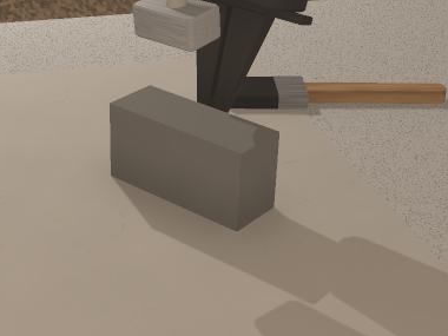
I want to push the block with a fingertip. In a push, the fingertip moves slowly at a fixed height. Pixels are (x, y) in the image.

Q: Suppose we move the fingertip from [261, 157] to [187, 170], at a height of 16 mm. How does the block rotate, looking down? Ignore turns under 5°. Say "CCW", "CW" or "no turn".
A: no turn
